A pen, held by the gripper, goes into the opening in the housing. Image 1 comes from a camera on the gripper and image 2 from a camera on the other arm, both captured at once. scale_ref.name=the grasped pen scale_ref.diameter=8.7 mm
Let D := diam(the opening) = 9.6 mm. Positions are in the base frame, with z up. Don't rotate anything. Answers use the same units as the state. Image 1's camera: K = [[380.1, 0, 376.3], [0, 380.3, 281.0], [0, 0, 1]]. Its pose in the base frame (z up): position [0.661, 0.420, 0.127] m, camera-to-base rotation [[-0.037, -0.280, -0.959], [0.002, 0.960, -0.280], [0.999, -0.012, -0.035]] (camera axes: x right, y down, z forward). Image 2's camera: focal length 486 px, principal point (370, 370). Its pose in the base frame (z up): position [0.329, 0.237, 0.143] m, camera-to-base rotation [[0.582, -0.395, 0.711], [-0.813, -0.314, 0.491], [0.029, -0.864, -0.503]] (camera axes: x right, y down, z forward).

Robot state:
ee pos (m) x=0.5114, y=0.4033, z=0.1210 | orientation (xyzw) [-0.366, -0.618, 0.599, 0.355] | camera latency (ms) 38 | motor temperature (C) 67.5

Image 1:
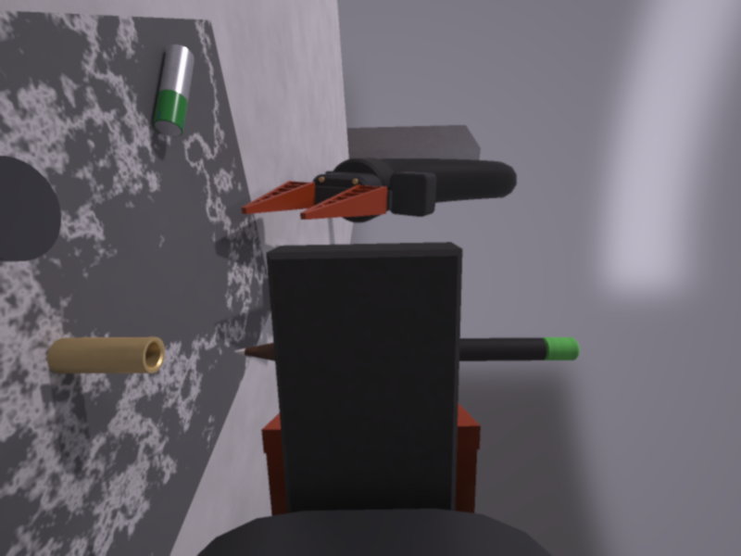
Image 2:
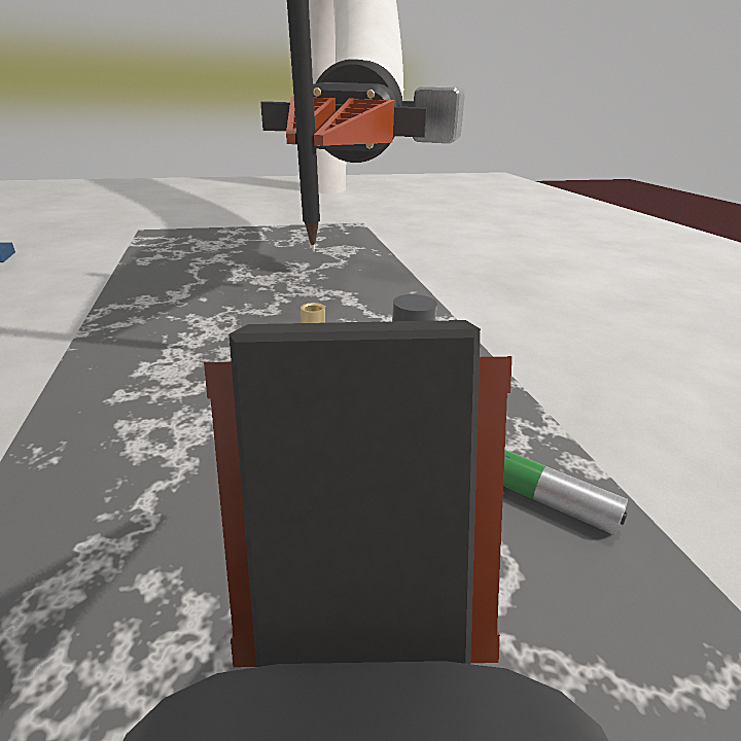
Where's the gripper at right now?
x=0.5114, y=0.4033, z=0.1210
